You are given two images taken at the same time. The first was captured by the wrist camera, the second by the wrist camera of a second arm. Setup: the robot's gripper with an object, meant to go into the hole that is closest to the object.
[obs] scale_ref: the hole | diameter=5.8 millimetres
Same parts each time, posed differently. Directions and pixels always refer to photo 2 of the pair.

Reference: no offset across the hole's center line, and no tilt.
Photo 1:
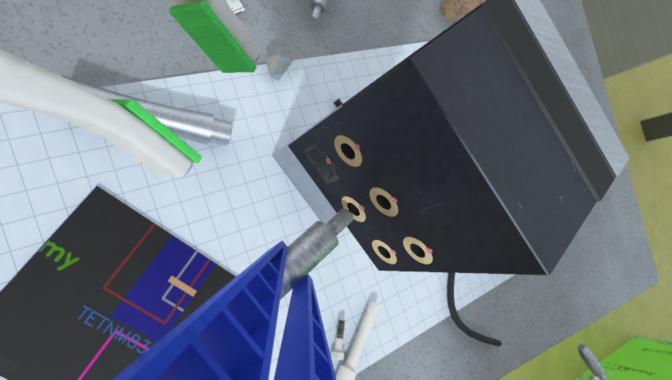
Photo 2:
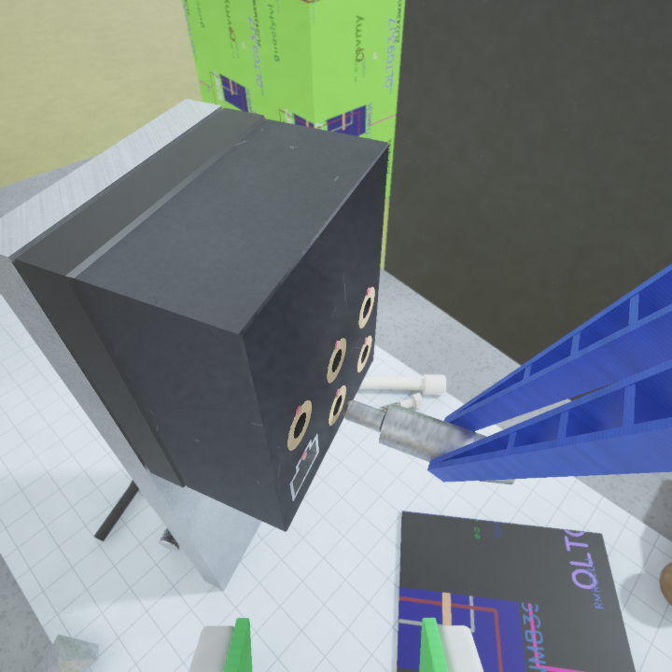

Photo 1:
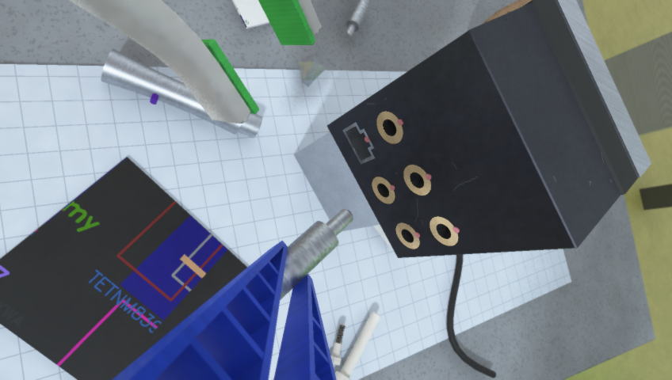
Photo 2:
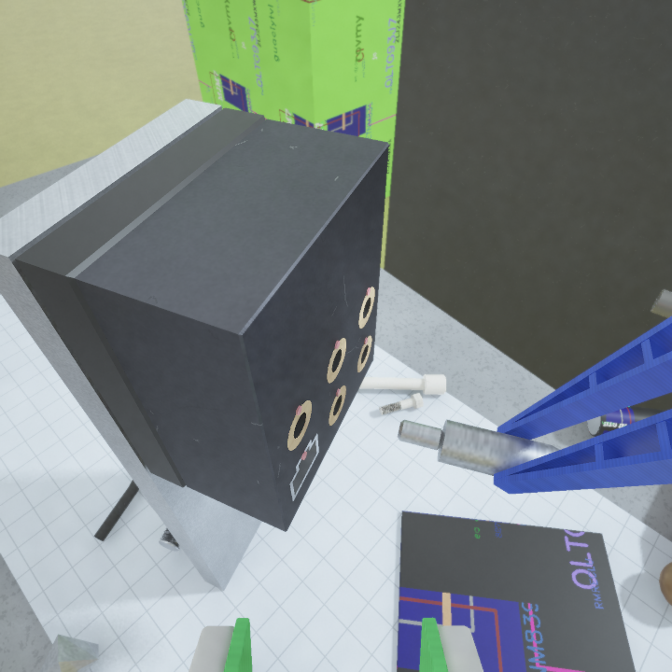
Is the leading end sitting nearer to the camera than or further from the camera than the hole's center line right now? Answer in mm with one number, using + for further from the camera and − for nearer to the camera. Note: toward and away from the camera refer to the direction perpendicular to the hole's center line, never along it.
1.0

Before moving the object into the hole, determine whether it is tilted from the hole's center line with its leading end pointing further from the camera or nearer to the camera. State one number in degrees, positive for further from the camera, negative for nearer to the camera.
-6
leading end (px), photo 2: x=398, y=429
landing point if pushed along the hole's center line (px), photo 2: x=337, y=407
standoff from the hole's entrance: 16.9 mm

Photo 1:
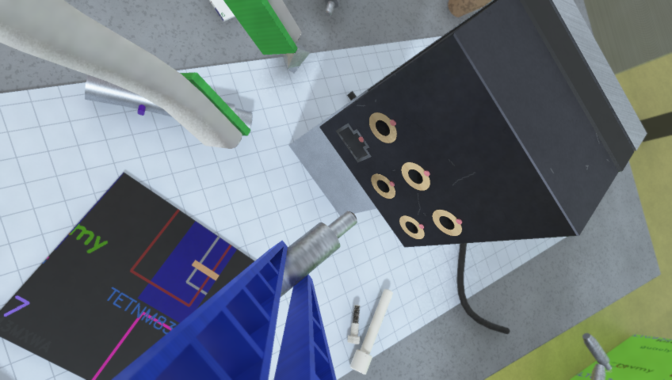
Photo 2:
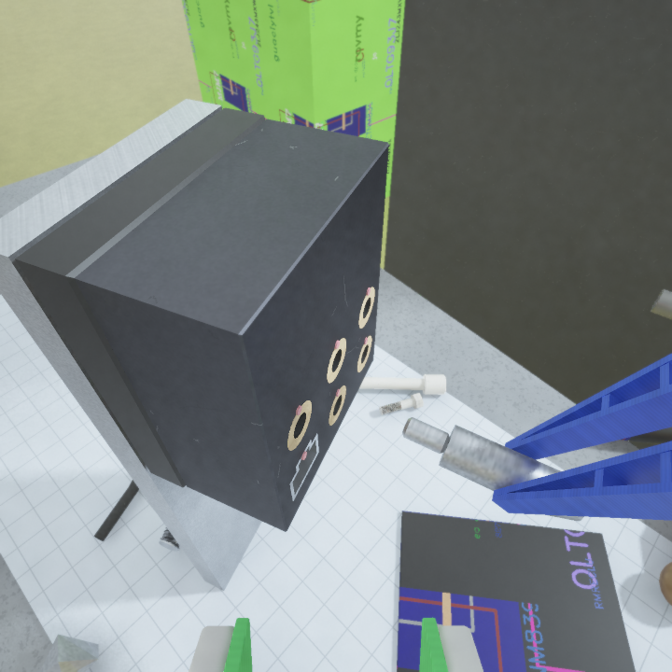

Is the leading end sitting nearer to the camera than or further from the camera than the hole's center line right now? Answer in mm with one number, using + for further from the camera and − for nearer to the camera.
-1.6

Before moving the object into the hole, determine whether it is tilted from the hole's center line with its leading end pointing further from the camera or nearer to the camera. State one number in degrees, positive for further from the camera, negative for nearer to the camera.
-3
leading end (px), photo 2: x=405, y=425
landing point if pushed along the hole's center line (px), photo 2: x=337, y=401
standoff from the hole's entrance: 18.4 mm
